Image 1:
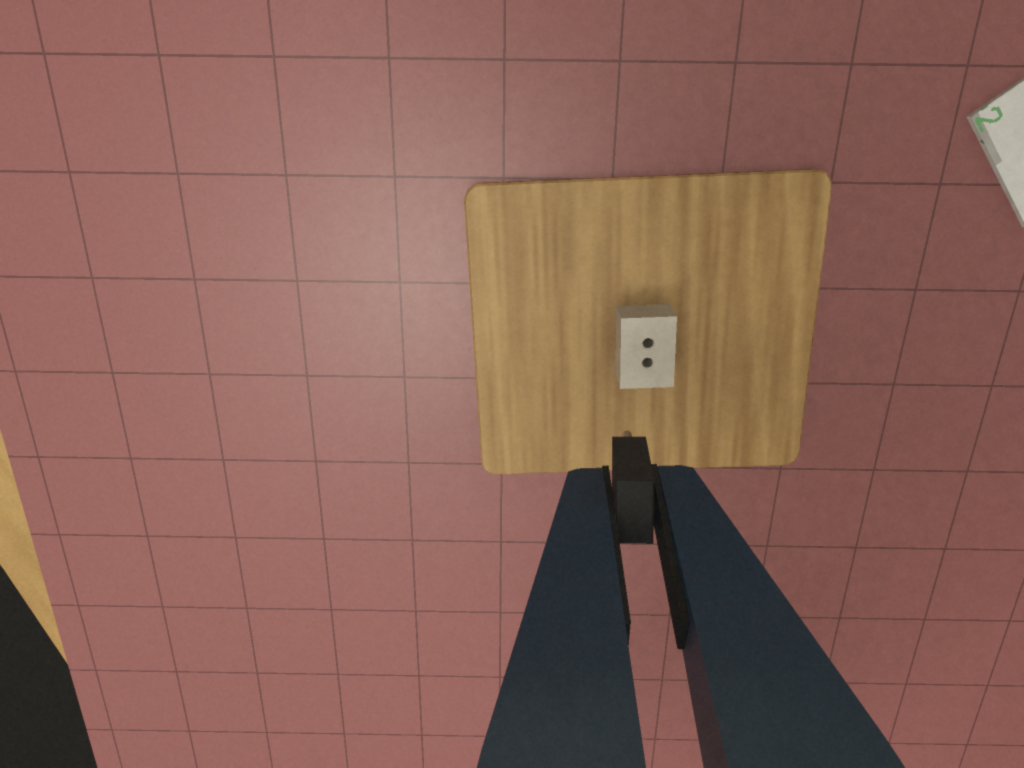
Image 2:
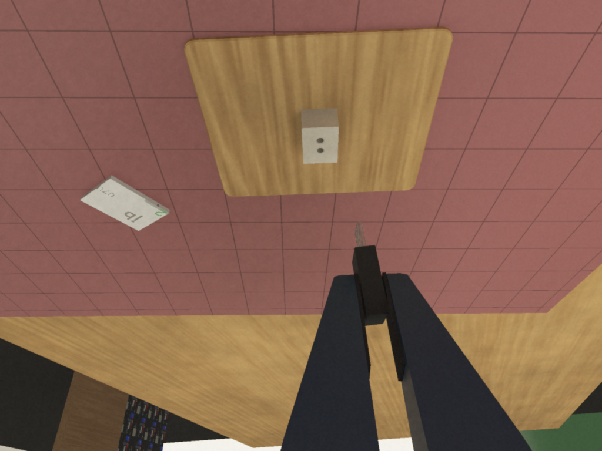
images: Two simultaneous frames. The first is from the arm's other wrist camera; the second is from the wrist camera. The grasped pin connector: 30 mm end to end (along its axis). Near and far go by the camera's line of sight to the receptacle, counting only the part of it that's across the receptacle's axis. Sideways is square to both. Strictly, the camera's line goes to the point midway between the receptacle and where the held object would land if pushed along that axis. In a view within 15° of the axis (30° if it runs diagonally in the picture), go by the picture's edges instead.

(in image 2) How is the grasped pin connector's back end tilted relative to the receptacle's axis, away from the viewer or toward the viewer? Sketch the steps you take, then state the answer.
Tip at (358, 227)
20 mm back along its center line: (369, 287)
If it were straight, that would be at (364, 284)
The difference has a component of 4.7 px away from the viewer
At about 1.61 px/mm, that's 4.7 / 1.61 = 2.9 mm
Its back end leans asin(2.9 / 20) = 8° that way, so its tip points toward the viewer
=> Away
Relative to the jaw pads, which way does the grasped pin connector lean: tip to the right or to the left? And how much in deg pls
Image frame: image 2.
Left, 5°
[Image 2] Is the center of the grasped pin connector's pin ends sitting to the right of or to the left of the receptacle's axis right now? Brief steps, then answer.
Tip at (358, 227), receptacle at (320, 146)
Gap along the axis ≈ 40.1 mm
Pushed straight in, it lands at (348, 137)
Its miss has a component of 28.7 px to the right
Scale that way ≈ 2.73 px/mm
Offset = 28.7 / 2.73 = 10.5 mm
=> Right
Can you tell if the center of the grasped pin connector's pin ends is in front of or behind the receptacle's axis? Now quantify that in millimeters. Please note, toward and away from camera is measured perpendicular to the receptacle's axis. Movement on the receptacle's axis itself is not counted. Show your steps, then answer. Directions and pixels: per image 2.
Image 2: tip at (358, 227), receptacle at (320, 146)
Image 1: tip at (626, 447), receptacle at (647, 353)
Let g be the gap along the axis, d the offset away from image 2's camera, and s the offset to the right in image 2
s ≈ 10.5 mm
In image 2 it looks 25.5 mm out along the axis: 0.7 g + 0.71 d - 0.03 s = 25.5
In image 1 it looks 15.3 mm out along the axis: 0.39 g - 0.87 d - 0.29 s = 15.3
Solving: g = 40.1 mm, d = -3.1 mm
=> In front, 3.1 mm
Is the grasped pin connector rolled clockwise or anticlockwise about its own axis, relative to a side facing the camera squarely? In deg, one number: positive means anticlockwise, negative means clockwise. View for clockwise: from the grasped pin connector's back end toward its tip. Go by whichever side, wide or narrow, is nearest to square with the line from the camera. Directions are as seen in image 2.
-9
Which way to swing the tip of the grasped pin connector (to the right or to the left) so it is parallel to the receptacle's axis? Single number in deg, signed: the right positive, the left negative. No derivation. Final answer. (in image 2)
4
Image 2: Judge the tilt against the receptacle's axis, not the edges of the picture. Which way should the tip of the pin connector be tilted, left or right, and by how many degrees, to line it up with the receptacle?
Right, 4 degrees
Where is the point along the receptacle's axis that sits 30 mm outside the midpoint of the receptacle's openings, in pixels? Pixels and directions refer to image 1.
(670, 405)
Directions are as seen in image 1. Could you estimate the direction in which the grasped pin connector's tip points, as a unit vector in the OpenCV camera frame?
[0.10, -0.27, 0.96]
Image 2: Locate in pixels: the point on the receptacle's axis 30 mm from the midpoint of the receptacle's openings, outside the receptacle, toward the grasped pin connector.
(323, 210)
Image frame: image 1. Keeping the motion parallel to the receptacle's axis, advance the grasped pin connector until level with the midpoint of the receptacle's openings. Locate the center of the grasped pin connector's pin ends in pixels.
(605, 370)
